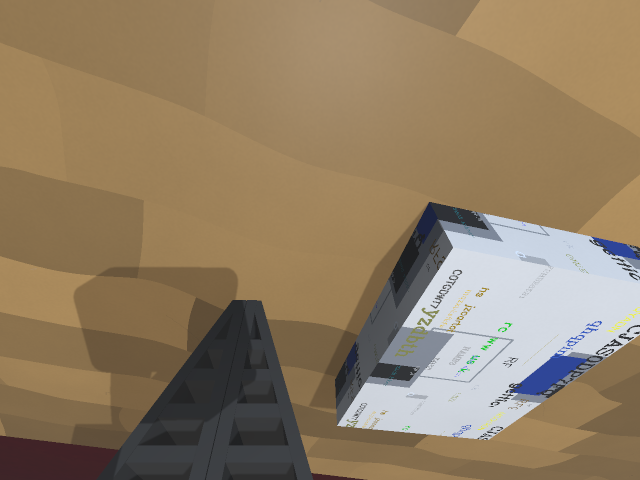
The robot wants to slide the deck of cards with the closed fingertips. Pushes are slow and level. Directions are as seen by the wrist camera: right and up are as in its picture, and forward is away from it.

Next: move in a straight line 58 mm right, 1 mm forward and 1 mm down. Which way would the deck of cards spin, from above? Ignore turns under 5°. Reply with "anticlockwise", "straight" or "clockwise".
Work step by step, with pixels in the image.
The push goes from (249, 317) to (434, 319).
In the image, it goes mostly right.
The center of mass is at (465, 349).
The push's line passes above the center of mass.
Pushing right, above the center of mass, turns it clockwise.
Answer: clockwise

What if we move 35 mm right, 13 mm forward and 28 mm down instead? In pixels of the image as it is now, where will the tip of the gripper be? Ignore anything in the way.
(355, 387)
